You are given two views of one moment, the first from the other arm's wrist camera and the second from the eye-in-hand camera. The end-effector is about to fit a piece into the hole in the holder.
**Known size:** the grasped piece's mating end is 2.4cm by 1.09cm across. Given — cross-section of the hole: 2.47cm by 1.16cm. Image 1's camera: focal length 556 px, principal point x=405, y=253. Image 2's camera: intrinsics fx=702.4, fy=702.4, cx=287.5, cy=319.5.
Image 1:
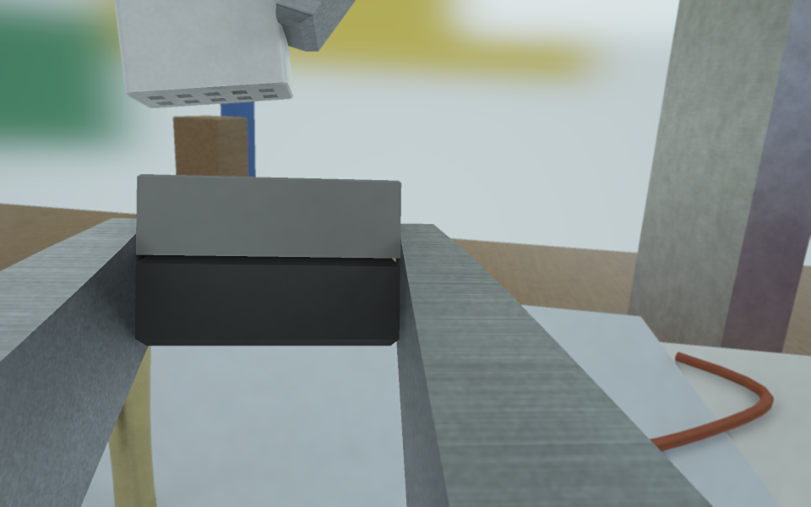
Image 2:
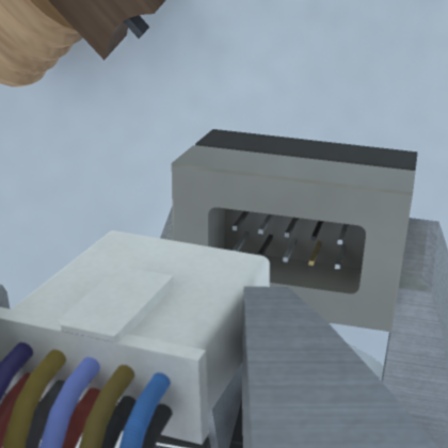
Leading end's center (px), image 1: x=215, y=97
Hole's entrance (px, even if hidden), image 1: x=283, y=186
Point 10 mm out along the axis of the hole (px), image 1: x=283, y=124
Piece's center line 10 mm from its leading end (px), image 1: x=208, y=33
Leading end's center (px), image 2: x=188, y=277
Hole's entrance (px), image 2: x=284, y=251
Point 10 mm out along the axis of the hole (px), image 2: x=270, y=277
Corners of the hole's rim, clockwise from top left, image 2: x=208, y=206, x=367, y=226, x=358, y=295, x=207, y=273
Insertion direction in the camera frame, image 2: [0.19, -0.47, 0.86]
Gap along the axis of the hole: 14.0 mm
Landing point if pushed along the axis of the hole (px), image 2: x=216, y=240
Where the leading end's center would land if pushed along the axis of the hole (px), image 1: x=214, y=184

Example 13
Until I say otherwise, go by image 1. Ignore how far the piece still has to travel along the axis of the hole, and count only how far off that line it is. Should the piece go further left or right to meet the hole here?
right

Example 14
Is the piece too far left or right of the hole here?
left

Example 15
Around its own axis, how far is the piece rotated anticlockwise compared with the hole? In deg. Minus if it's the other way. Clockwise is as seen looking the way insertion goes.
1

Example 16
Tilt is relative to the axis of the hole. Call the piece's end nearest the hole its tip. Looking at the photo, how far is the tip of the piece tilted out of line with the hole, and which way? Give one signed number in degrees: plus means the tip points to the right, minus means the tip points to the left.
7°

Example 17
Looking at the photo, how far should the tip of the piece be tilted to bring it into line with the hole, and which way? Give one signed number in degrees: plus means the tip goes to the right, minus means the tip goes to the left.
-7°

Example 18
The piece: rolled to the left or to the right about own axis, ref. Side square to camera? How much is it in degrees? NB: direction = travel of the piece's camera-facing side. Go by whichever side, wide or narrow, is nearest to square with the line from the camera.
12 degrees left

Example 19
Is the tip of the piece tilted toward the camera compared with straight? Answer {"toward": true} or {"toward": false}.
{"toward": false}

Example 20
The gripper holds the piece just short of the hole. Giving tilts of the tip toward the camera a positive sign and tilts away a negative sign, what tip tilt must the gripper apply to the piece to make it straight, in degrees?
+2°

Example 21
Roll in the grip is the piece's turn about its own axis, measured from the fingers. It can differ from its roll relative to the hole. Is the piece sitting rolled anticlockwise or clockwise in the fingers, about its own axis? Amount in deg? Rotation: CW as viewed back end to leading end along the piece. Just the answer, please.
1 degree anticlockwise
